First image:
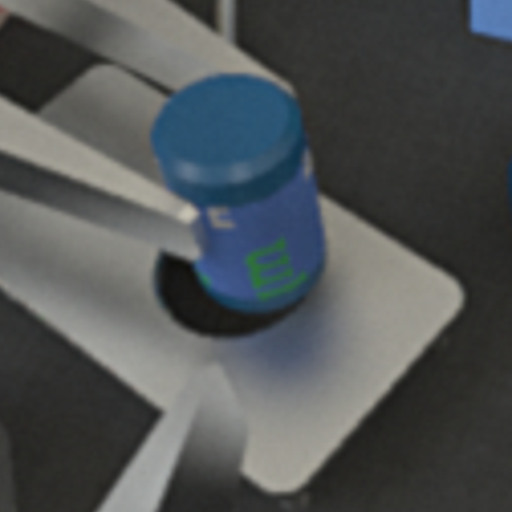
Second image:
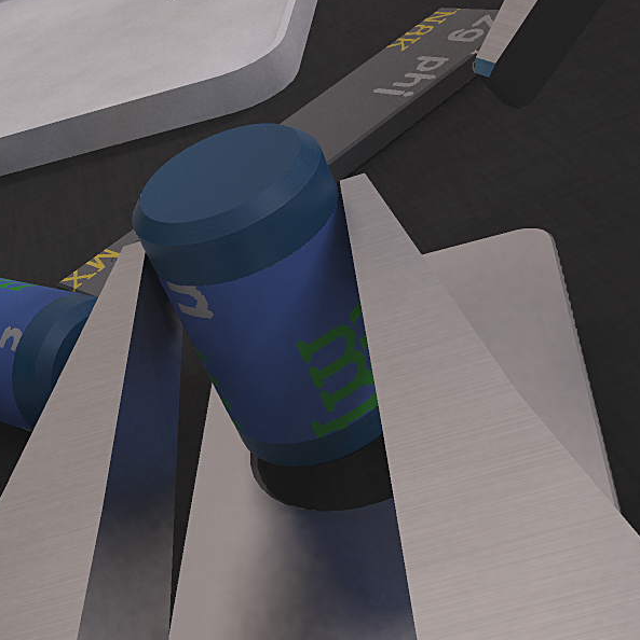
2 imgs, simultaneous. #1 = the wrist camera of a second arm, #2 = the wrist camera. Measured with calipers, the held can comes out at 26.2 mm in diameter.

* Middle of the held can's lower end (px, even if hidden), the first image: (264,262)
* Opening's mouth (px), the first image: (233,268)
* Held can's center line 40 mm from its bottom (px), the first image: (225,125)
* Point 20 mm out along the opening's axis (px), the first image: (214,209)
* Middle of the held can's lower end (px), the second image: (330,410)
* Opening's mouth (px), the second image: (361,426)
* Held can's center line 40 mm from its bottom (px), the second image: (224,182)
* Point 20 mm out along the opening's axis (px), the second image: (315,311)
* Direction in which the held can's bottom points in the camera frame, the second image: [0.37, 0.80, 0.47]
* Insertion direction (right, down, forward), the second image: [0.35, 0.83, 0.44]
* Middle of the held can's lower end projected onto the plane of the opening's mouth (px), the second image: (331,413)
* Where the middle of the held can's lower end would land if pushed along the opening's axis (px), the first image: (265,264)
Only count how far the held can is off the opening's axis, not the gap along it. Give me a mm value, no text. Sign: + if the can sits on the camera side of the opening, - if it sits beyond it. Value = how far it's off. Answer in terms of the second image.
-5
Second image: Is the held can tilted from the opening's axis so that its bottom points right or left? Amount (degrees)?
Right, 2°
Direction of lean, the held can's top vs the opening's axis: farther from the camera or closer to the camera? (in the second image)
Closer
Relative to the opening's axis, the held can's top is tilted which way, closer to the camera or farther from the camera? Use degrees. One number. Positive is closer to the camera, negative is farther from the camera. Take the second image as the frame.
2
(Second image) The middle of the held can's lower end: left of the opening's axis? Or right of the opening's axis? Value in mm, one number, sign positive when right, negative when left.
-3
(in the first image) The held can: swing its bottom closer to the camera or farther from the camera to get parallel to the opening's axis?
Farther
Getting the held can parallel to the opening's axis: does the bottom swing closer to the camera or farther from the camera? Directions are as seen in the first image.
Farther
